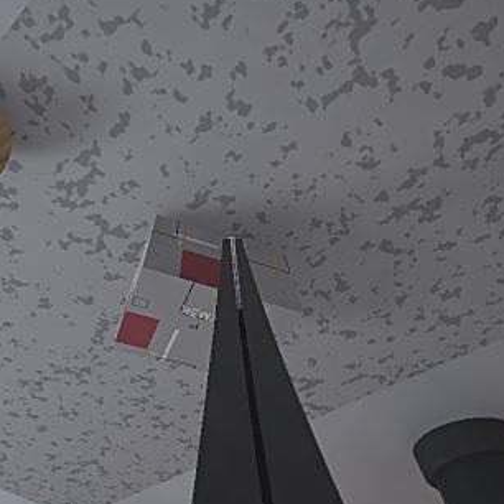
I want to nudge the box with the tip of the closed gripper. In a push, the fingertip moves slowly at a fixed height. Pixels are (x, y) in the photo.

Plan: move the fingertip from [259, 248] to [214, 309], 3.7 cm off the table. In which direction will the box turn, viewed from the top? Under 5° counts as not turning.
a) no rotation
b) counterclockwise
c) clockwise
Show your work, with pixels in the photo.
In the photo, it goes mostly down.
The center of mass is at [204, 299]. Projected to the push's height, it's at [204, 321].
The push's line passes through the center of mass.
Pushing down, through the center of mass, slides it with almost no turn.
Answer: a
